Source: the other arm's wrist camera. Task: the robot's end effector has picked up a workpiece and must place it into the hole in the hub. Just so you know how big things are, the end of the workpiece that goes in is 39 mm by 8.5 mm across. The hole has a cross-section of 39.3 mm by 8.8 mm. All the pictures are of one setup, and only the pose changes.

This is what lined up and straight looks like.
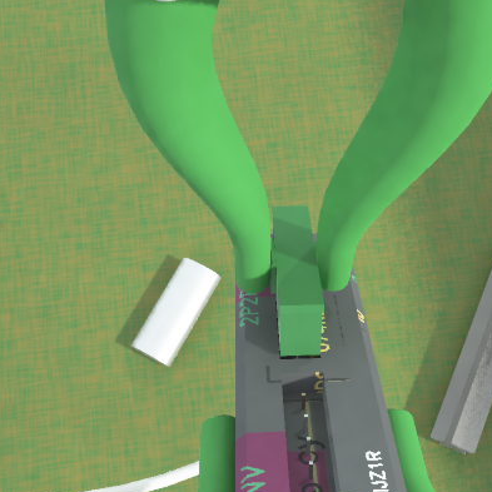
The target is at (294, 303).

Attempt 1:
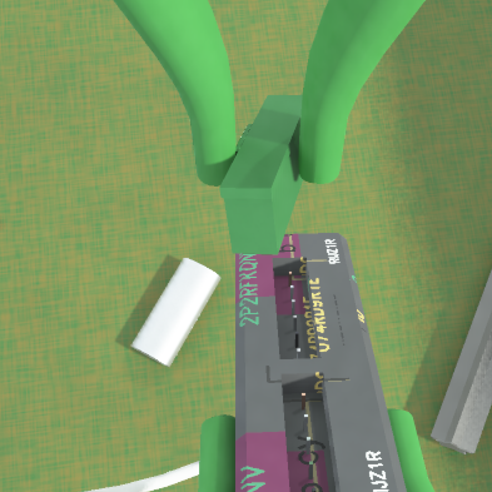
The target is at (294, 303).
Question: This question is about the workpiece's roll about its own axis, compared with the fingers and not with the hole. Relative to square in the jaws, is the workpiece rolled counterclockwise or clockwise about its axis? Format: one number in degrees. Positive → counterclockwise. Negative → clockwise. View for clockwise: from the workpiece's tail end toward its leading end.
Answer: -14
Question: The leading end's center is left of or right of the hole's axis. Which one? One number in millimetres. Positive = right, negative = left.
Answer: -4.2

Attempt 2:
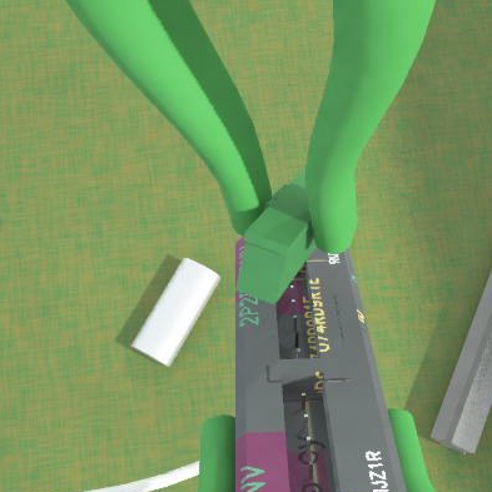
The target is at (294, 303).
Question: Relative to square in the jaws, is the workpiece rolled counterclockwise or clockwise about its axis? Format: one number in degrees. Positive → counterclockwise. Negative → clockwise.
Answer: 0
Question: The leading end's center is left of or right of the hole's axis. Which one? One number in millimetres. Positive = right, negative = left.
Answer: -1.9

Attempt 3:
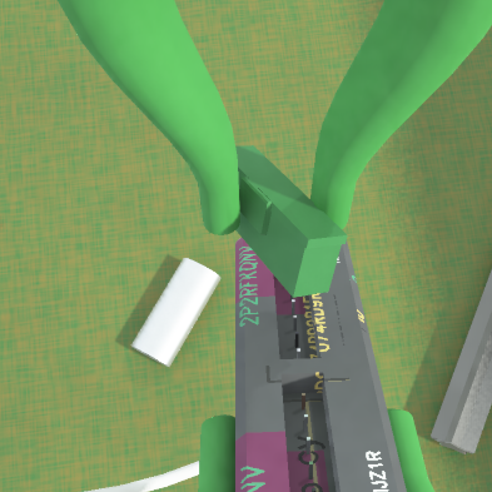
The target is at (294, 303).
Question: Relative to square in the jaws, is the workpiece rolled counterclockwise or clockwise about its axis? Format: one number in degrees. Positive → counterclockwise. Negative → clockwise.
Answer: 26
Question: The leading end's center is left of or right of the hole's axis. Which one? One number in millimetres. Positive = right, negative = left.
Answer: -6.4

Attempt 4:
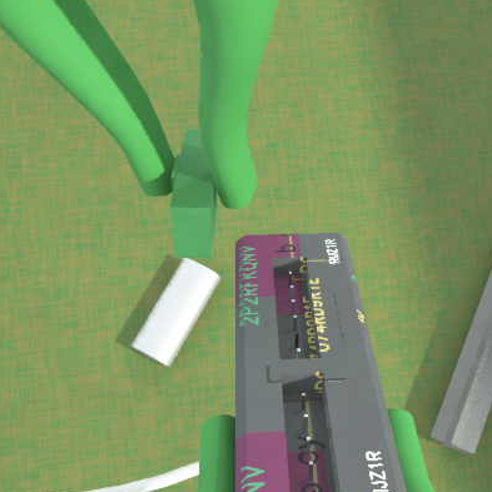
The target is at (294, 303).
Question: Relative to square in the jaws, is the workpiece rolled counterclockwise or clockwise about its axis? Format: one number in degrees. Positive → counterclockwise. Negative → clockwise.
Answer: 19
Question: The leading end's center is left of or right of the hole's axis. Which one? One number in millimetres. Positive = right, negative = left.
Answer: -22.5

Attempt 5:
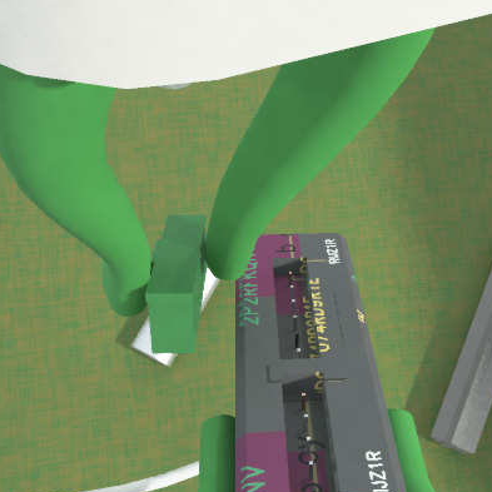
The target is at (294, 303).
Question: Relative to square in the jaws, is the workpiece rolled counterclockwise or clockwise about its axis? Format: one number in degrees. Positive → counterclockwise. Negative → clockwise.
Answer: -26
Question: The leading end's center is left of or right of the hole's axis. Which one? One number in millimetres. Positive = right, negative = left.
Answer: -25.7

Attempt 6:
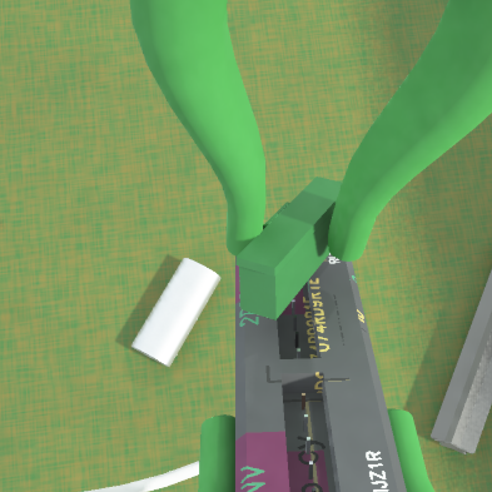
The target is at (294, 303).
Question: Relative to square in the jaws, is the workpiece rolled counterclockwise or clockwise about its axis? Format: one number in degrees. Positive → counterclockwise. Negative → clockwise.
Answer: -29
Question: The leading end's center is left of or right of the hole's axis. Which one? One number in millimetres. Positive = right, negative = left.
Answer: 0.5
